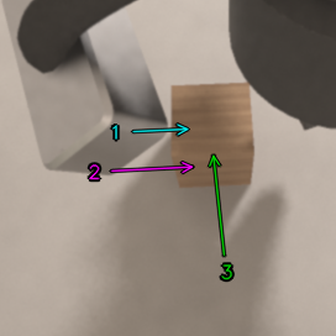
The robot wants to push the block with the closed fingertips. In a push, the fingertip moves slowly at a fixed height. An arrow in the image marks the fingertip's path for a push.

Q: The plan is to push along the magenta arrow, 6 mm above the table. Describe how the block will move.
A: It slides, and turns counterclockwise by about 20° (seen from above).
